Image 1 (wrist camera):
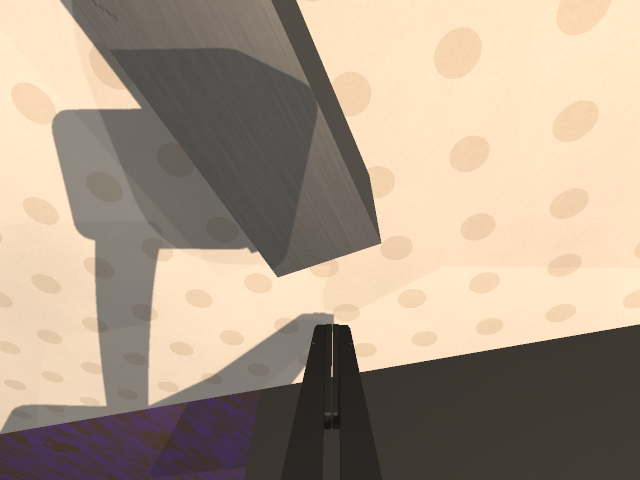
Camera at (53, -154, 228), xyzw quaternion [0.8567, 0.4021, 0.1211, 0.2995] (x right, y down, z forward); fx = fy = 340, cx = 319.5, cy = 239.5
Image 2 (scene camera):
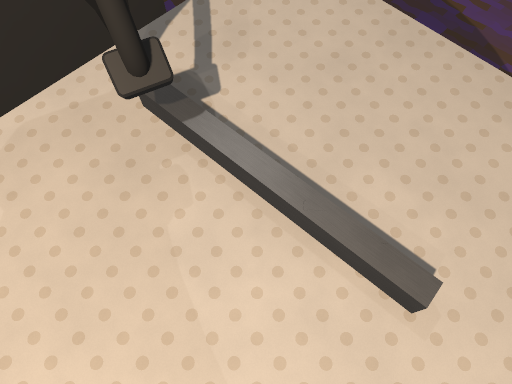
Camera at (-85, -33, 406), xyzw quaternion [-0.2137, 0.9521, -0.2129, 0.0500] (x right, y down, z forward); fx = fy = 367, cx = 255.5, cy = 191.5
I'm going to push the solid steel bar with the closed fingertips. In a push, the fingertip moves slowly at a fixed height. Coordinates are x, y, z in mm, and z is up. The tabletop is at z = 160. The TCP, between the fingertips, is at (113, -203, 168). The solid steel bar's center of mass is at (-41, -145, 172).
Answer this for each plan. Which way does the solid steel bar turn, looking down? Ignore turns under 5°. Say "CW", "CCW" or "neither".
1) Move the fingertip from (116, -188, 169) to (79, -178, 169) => neither
